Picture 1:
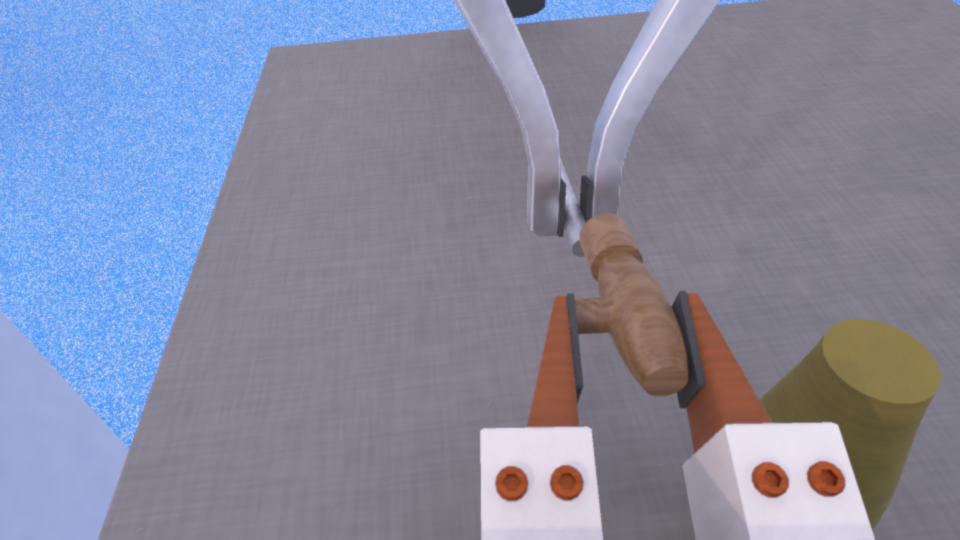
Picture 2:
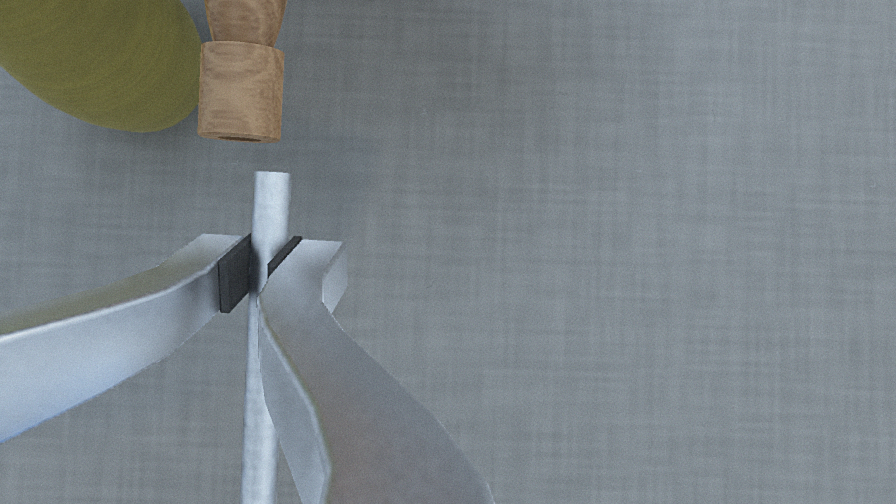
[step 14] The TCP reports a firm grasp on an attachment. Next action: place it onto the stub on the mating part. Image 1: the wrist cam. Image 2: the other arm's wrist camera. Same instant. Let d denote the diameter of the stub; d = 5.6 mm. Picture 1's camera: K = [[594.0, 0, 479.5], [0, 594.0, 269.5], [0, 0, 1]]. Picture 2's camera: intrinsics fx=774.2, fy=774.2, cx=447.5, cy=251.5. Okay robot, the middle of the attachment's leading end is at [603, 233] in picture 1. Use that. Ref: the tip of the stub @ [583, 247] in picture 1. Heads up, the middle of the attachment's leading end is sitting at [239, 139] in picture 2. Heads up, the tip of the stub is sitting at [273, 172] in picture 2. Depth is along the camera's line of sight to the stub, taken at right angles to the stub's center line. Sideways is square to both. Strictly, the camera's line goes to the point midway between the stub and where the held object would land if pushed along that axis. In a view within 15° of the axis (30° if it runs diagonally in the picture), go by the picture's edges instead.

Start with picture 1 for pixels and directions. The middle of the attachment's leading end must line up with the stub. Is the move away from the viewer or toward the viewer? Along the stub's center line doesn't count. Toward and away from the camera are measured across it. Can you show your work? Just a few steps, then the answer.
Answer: Picture 1: leading end at [603, 233], stub at [583, 247]
Picture 2: leading end at [239, 139], stub at [273, 172]
Let g be the gap along the axis, d the offset away from picture 1's camera, and s the offset to the right in picture 1
s ≈ 5.6 mm
In picture 1 it looks -1.6 mm out along the axis: 0.62 g + 0.78 d - 0.02 s = -1.6
In picture 2 it looks 4.4 mm out along the axis: 1.0 g - 0.04 d + 0.01 s = 4.4
Solving: g = 4.1 mm, d = -5.2 mm
=> away
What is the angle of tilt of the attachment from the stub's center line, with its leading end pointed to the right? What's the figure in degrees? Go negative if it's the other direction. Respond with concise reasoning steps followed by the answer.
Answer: Leading end at [603, 233]
30 mm back along its center line: [640, 321]
If it were straight, that would be at [640, 321]
The difference has a component of 0.0 px to the right
At about 5.34 px/mm, that's 0.0 / 5.34 = 0.0 mm
Its back end leans asin(0.0 / 30) = 0° that way
=> 0
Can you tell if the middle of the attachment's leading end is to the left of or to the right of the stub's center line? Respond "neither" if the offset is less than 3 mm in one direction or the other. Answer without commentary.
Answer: right
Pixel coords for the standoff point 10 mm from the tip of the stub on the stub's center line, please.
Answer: [592, 273]
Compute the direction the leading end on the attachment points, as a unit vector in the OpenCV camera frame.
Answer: [-0.08, -0.62, 0.78]
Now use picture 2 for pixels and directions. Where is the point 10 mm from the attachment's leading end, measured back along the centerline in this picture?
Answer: [242, 67]
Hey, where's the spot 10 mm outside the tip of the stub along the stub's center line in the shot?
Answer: [276, 105]
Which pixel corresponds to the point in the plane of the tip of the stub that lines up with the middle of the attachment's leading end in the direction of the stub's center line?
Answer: [238, 168]
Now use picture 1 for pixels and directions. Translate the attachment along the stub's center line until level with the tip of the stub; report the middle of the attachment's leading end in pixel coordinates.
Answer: [599, 223]
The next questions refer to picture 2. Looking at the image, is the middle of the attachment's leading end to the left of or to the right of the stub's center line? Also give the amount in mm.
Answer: left, 4.9 mm
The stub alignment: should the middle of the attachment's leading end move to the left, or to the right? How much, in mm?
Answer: right, 4.9 mm
